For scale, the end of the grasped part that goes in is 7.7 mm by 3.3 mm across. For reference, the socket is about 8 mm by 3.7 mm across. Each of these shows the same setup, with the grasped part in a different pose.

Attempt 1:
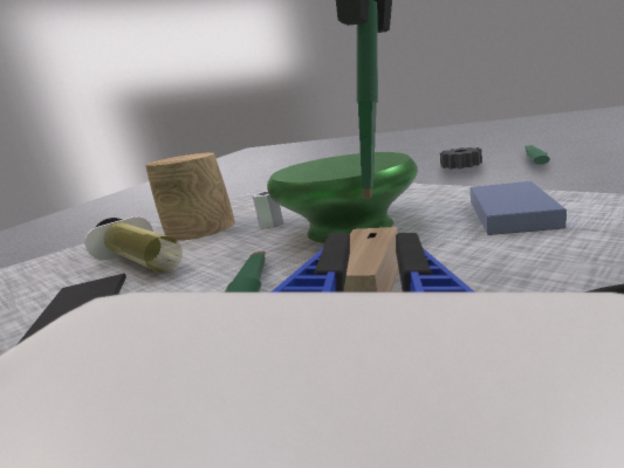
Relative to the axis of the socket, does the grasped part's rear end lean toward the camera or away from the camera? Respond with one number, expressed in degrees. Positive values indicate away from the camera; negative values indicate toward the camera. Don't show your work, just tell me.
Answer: 3

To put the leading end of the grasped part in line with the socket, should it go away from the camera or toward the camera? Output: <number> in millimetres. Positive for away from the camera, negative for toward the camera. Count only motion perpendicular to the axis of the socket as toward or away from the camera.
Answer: -5.7

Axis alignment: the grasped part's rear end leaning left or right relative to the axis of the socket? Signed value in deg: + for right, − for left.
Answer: 7

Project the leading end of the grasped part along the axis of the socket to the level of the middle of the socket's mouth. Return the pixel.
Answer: (372, 231)

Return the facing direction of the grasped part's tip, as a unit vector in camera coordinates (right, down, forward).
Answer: [0.00, 0.95, 0.31]

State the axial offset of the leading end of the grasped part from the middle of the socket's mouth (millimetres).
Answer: 18.7

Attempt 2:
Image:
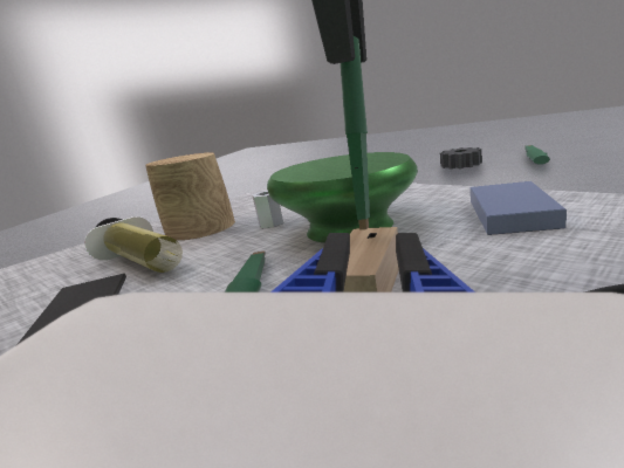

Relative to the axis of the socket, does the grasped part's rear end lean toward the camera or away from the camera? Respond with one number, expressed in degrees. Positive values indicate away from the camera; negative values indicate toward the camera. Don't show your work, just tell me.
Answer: 8

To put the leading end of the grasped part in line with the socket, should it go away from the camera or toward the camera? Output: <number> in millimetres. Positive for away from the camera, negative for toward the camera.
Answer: 3.5

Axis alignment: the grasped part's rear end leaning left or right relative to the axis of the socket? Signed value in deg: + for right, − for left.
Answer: 3

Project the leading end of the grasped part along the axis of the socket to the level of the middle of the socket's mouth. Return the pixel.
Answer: (365, 238)

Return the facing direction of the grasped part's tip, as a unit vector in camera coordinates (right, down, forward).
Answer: [0.08, 0.97, 0.22]

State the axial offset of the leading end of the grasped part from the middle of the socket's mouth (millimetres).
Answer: 5.4

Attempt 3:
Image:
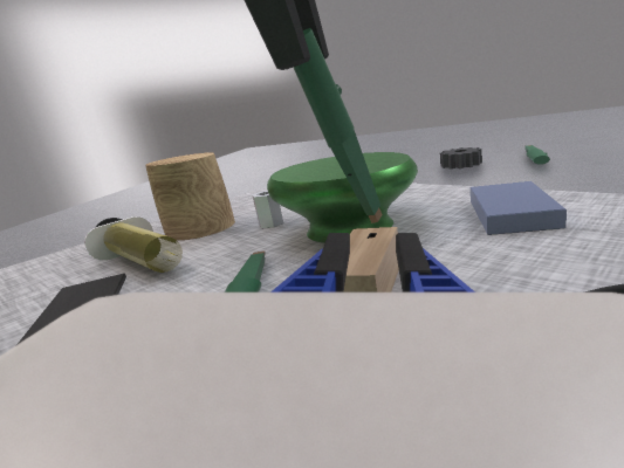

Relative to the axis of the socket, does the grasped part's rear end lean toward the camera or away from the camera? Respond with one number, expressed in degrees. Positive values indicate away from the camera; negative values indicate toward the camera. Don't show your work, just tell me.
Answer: -18

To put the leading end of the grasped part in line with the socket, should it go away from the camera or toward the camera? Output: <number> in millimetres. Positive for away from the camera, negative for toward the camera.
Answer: 3.8

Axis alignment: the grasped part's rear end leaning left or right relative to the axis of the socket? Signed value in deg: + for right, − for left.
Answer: -14

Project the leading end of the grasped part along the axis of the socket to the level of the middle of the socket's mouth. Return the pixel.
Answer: (379, 236)

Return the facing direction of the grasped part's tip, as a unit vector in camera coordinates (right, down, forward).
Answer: [0.34, 0.71, 0.61]

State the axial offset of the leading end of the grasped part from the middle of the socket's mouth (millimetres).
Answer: 10.0

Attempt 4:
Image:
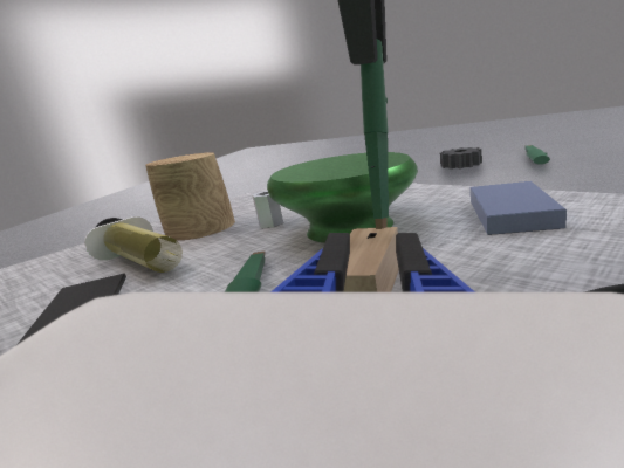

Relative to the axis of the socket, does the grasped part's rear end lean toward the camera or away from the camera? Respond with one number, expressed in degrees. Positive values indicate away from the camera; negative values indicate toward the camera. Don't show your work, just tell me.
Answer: 11

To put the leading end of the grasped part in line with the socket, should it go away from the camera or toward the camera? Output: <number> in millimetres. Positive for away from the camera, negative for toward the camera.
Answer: 4.2

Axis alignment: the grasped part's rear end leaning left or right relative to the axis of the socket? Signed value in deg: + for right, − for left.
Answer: 4

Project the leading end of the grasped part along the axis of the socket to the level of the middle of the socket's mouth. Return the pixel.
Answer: (383, 236)

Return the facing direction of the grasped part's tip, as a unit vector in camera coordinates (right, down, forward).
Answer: [0.06, 0.98, 0.17]

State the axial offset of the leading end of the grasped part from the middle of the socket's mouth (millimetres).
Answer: 4.6

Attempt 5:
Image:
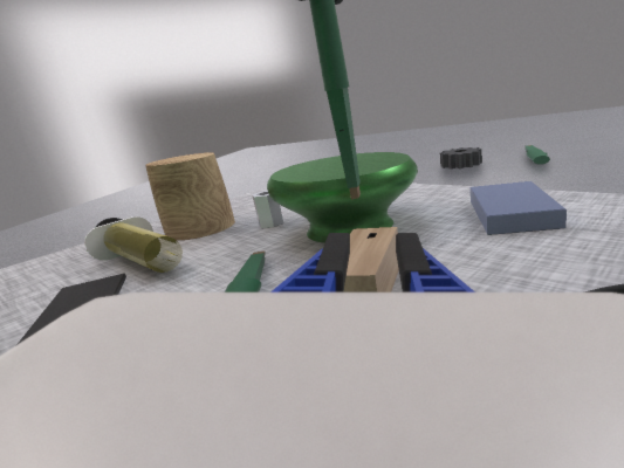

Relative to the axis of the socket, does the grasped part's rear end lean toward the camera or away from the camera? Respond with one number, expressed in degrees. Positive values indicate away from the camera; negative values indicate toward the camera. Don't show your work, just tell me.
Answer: -1

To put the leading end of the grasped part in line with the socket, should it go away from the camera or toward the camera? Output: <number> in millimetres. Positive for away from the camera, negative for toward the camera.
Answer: 16.3

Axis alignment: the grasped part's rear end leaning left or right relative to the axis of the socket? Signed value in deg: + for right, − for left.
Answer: -2

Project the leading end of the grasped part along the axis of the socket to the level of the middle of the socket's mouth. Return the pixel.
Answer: (363, 248)

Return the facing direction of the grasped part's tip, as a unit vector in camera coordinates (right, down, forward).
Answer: [0.15, 0.91, 0.38]

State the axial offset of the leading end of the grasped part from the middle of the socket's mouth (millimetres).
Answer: 25.3
